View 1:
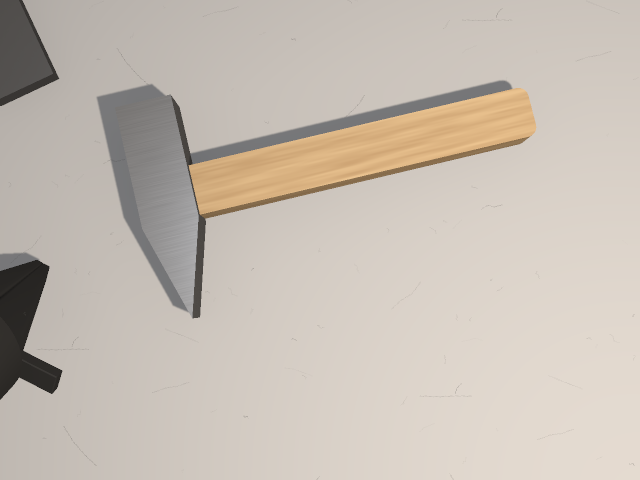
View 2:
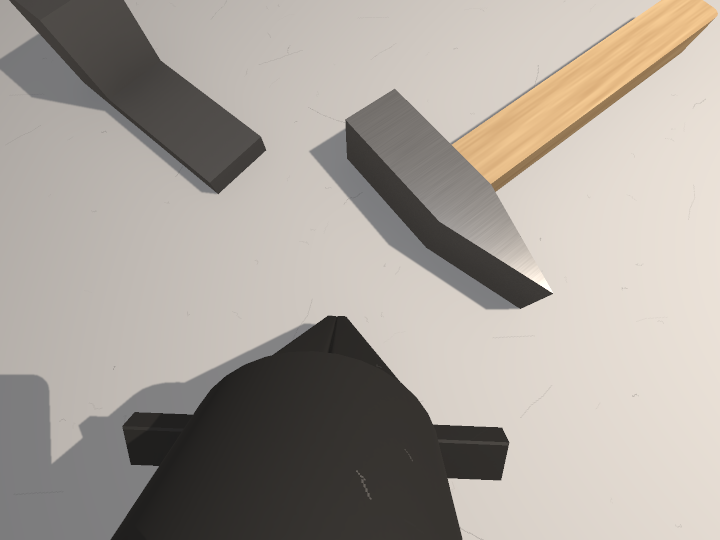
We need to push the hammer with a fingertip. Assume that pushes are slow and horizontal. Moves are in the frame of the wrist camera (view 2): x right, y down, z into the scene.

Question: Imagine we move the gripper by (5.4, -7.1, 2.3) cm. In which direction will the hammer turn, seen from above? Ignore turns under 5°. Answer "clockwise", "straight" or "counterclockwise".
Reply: straight

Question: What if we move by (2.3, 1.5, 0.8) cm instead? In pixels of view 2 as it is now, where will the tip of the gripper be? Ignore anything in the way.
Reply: (388, 355)

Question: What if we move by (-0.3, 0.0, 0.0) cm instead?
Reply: (329, 326)
